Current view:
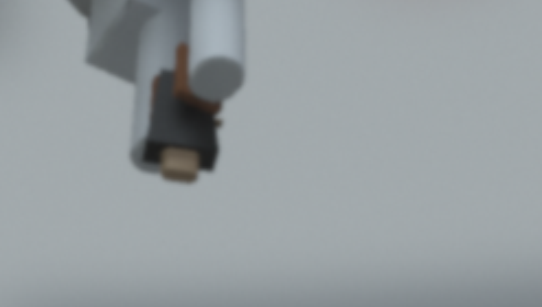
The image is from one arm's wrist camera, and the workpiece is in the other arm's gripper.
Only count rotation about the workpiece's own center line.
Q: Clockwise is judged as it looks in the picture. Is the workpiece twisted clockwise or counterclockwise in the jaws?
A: counterclockwise
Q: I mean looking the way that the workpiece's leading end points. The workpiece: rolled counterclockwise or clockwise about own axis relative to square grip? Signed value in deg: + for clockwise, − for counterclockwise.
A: 20
